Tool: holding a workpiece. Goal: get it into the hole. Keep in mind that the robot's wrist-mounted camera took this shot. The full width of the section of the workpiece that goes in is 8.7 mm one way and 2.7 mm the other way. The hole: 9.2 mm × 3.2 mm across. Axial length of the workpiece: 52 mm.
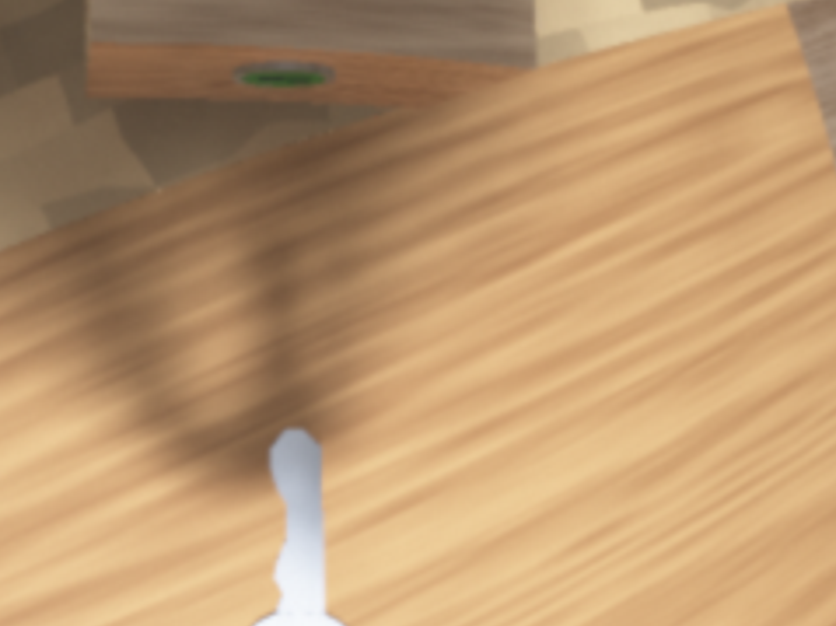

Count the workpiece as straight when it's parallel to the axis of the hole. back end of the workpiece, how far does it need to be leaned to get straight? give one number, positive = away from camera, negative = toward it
+8°
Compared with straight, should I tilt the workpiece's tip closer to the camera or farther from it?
Closer to the camera.
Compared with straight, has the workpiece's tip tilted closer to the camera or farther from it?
Farther from the camera.
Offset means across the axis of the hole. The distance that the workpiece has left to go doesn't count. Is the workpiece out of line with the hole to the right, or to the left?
right
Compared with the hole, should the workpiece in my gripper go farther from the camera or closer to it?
It should go farther from the camera.
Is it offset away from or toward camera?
Toward
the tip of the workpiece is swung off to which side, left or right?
left
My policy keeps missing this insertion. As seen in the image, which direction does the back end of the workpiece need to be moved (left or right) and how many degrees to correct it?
Left, 2 degrees
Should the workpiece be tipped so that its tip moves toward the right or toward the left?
Its tip should move toward the right.
